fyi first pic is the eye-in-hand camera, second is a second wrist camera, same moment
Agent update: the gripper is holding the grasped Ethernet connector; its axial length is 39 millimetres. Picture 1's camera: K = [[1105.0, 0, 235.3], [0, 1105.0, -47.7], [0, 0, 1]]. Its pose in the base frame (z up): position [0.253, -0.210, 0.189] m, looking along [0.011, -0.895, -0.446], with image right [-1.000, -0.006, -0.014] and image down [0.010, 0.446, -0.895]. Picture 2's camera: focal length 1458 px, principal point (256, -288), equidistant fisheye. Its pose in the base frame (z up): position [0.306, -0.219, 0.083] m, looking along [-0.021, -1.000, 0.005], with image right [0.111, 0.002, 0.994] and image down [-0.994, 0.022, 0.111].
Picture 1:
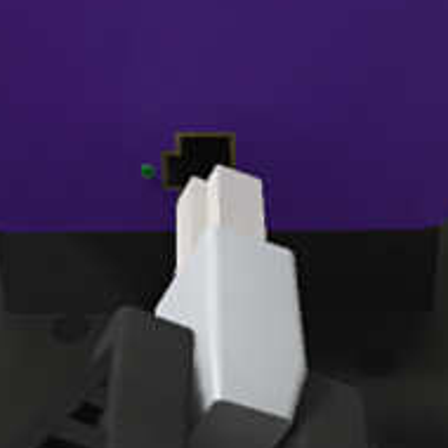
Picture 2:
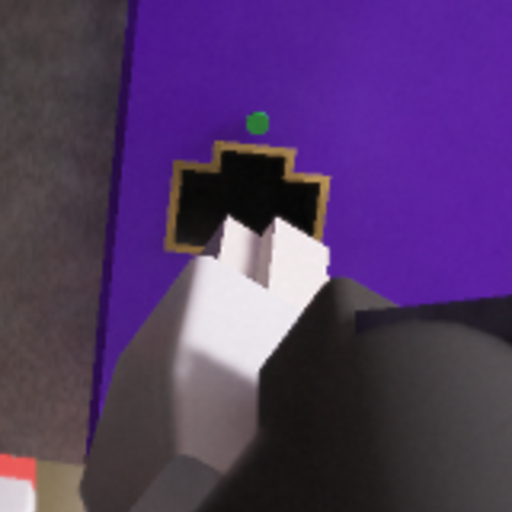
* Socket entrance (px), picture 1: (206, 170)
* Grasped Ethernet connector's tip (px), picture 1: (221, 200)
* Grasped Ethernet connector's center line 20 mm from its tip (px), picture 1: (224, 311)
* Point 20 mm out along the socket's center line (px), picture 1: (201, 265)
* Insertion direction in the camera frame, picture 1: [0.01, -0.45, 0.89]
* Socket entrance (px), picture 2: (246, 214)
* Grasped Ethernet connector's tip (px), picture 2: (264, 280)
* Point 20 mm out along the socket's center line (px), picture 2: (245, 307)
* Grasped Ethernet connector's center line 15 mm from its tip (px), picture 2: (255, 366)
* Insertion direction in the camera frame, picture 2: [0.00, -0.02, 1.00]
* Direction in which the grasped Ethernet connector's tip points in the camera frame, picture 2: [0.05, -0.05, 1.00]
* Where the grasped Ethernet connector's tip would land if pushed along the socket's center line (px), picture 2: (264, 240)
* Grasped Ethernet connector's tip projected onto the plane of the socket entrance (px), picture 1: (222, 160)
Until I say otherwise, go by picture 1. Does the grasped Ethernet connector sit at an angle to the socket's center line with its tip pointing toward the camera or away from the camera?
Toward
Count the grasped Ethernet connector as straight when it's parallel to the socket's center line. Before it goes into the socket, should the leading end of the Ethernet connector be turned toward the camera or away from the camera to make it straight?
away
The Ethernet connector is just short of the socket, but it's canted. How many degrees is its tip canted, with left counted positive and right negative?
+2°
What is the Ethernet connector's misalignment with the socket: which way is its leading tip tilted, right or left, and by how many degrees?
Left, 2 degrees
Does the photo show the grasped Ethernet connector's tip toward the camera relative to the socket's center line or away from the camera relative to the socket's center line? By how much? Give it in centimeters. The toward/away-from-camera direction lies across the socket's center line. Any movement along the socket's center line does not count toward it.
Toward, 0.2 cm
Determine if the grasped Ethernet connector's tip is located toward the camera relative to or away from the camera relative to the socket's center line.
Toward
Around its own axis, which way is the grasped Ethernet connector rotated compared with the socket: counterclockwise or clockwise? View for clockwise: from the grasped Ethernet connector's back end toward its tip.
Clockwise
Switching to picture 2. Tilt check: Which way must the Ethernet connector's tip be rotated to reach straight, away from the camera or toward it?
The tip must be rotated 2° away from the camera.
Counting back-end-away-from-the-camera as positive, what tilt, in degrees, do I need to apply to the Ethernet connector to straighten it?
-2 degrees
